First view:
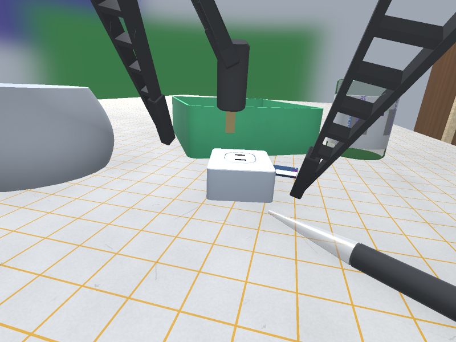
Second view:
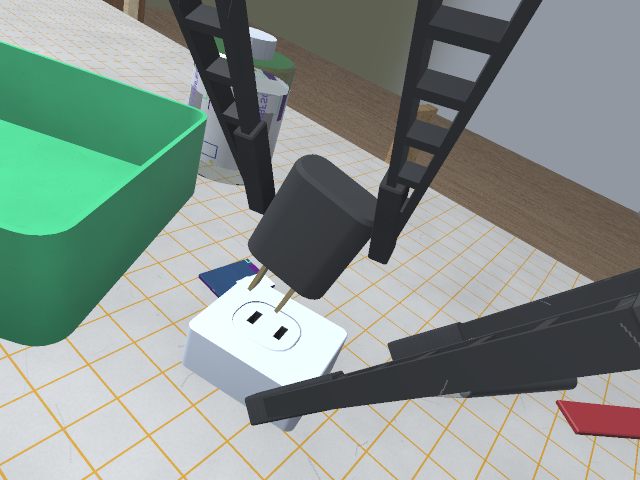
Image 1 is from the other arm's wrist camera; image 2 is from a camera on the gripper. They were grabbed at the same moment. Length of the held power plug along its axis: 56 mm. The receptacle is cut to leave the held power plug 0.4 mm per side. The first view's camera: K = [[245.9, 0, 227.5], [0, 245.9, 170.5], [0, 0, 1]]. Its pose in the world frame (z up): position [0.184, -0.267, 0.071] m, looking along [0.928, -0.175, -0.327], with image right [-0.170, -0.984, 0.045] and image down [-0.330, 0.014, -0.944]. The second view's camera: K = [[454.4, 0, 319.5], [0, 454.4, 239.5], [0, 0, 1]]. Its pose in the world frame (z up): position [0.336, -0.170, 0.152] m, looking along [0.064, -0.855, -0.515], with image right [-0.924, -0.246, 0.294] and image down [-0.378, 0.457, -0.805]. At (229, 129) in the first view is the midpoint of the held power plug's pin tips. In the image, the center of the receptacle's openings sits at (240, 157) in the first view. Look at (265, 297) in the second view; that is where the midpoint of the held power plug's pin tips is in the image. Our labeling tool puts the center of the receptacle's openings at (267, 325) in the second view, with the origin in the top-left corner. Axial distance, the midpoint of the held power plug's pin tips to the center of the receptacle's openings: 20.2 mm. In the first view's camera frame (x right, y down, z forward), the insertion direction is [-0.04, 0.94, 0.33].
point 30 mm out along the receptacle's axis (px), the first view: (242, 115)
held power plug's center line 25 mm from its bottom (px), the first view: (231, 93)
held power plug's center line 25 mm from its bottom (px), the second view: (296, 253)
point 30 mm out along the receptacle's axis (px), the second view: (286, 268)
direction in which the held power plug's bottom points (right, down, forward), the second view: [-0.49, 0.67, 0.56]
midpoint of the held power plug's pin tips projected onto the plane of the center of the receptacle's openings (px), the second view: (254, 335)
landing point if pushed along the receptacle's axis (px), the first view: (228, 156)

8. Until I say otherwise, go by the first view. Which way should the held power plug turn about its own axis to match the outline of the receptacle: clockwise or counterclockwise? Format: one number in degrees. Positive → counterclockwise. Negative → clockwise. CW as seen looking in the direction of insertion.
-1

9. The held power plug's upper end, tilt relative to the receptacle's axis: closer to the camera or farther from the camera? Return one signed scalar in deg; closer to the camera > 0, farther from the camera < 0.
14

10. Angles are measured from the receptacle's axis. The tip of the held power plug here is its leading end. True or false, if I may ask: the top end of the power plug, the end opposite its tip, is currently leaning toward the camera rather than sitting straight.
True

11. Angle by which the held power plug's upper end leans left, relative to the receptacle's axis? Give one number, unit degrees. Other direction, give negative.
0

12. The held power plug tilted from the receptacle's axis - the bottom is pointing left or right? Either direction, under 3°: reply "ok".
ok

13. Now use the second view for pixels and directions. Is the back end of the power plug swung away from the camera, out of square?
No

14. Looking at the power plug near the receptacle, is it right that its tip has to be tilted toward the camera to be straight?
Yes

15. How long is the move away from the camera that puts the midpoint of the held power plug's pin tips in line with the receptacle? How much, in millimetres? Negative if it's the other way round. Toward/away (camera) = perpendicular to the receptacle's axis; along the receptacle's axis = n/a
7.8
